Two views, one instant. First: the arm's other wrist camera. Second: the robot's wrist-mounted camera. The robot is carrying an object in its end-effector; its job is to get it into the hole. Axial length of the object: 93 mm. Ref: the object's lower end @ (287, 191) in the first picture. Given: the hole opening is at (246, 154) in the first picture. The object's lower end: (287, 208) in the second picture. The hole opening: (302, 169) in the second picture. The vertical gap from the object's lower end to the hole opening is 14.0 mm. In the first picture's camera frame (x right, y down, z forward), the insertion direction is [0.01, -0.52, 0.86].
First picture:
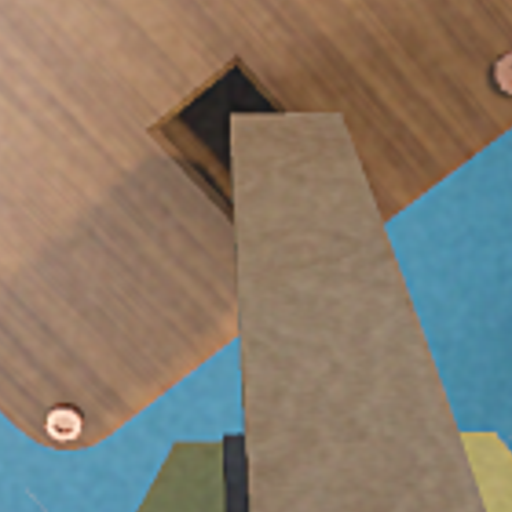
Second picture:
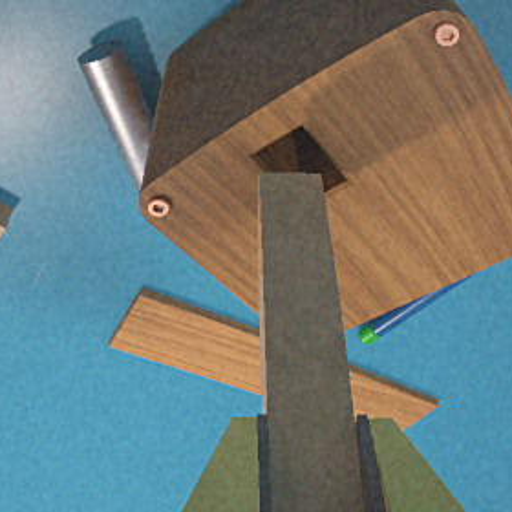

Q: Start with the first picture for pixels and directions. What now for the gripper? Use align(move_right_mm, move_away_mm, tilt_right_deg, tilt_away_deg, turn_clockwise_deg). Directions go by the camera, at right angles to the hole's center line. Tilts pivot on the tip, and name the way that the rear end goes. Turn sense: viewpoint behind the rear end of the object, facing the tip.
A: align(-3.9, -0.6, 0, 0, -38)
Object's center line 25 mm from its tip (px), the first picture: (302, 278)
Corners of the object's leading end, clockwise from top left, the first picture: (229, 115), (340, 112), (341, 264), (235, 267)
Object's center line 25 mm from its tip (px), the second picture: (295, 300)
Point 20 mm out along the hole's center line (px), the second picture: (310, 229)
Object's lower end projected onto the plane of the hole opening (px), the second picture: (284, 168)
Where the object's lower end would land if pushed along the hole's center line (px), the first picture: (280, 154)
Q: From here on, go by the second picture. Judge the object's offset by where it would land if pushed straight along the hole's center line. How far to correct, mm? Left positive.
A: -3.8 mm
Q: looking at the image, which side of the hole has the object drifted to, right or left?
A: left
